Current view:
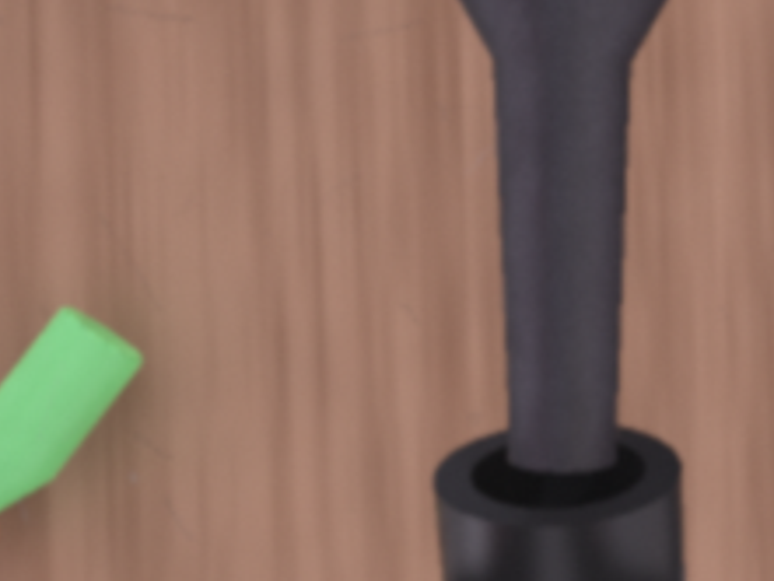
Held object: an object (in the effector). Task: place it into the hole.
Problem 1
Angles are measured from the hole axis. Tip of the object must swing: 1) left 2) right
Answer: 2
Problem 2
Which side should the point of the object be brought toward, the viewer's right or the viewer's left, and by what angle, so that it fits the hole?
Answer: The viewer's right, 3°
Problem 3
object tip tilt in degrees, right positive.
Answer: -3
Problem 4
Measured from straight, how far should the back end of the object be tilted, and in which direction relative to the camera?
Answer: 12°, toward the camera
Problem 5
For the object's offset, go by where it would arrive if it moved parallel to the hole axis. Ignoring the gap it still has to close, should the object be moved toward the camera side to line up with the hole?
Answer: No
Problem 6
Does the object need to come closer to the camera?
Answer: No.
